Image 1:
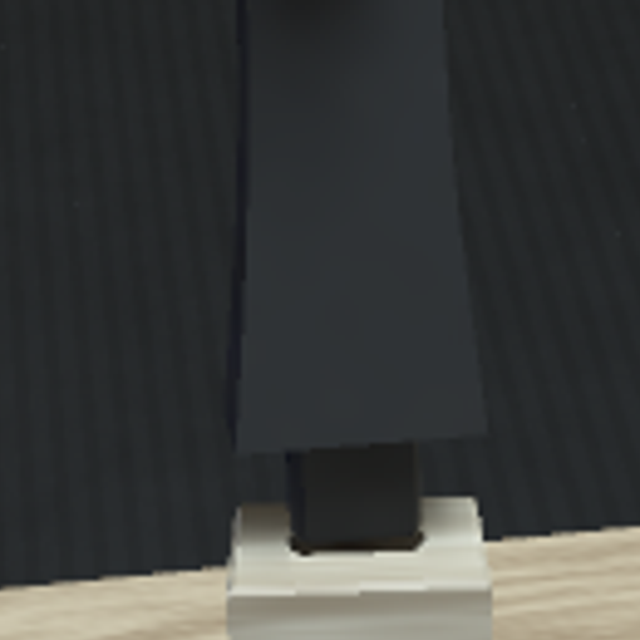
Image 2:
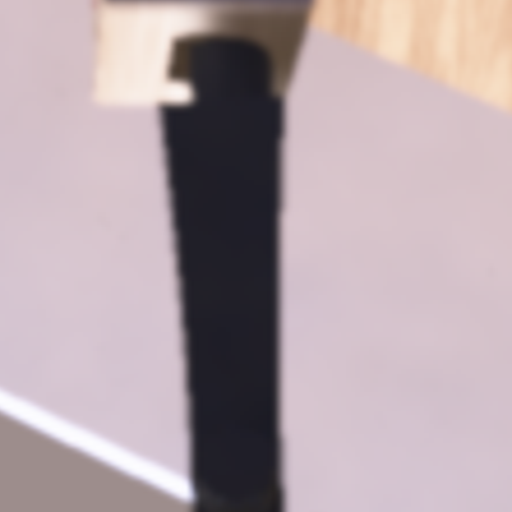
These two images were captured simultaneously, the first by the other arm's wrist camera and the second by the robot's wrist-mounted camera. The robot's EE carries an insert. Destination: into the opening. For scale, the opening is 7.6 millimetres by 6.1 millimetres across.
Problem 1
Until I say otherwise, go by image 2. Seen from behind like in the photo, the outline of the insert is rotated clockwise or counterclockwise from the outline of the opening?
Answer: counterclockwise
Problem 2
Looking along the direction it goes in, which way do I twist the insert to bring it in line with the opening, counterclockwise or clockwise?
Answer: Twist it 7° clockwise.
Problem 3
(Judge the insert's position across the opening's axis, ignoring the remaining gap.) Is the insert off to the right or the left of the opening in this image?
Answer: The right
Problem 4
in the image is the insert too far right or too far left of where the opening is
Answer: too far right
